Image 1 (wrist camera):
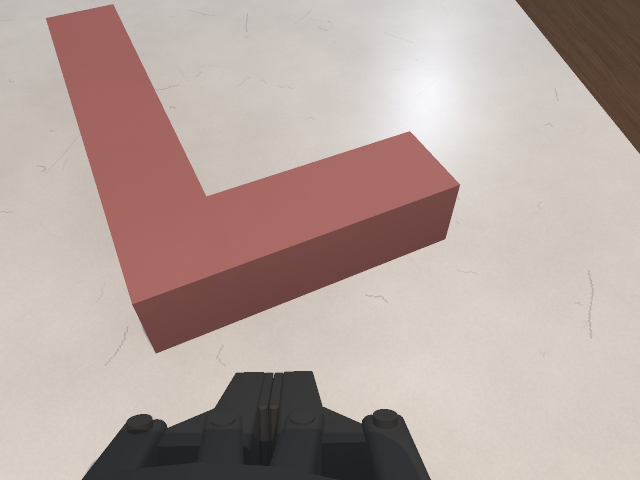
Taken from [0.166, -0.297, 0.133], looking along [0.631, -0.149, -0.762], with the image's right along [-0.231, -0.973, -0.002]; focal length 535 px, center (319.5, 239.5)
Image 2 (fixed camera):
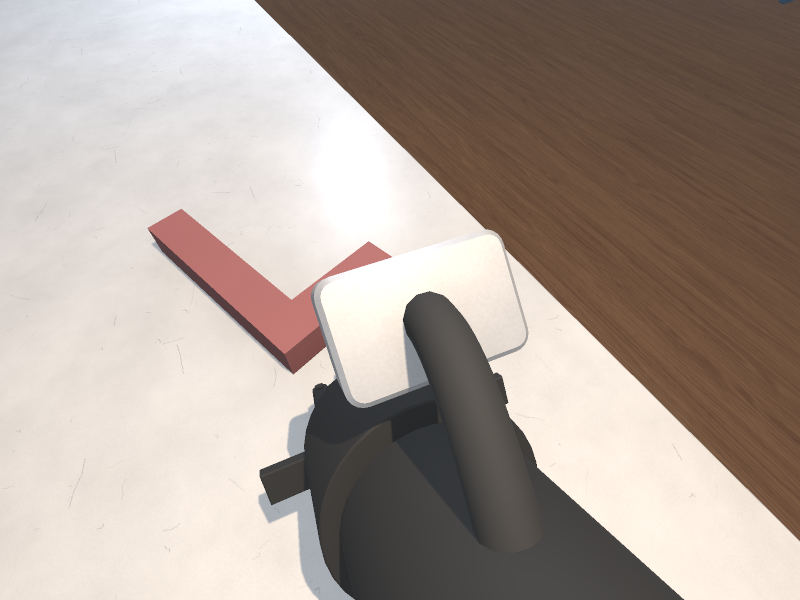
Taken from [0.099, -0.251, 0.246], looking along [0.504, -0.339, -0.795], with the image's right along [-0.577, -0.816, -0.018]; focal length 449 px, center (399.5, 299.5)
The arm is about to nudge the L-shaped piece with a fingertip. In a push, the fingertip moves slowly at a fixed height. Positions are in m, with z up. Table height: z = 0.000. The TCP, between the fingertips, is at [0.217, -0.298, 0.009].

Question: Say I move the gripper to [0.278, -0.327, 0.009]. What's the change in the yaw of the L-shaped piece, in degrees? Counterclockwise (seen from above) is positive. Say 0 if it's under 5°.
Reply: 16

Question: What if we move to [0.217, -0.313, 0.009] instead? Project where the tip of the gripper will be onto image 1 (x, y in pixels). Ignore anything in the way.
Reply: [335, 403]
